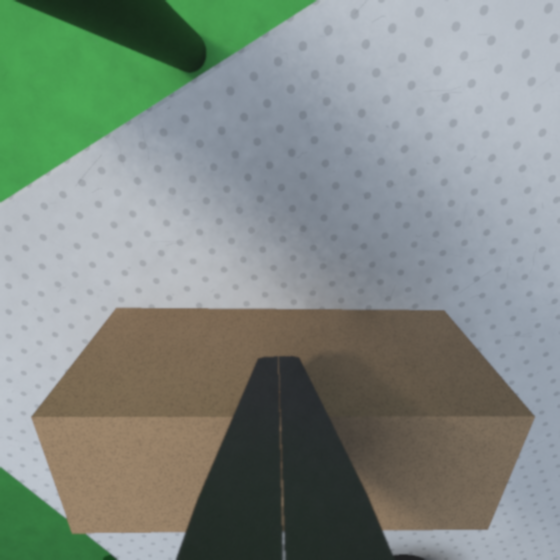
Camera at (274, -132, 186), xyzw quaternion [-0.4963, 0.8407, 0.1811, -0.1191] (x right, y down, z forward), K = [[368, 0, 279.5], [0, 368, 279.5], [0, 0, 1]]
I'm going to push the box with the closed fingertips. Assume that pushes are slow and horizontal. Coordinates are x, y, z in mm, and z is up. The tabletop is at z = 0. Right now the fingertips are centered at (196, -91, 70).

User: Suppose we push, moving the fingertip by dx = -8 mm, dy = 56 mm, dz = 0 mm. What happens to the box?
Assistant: It slides, and turns counterclockwise by about 10° (seen from above).
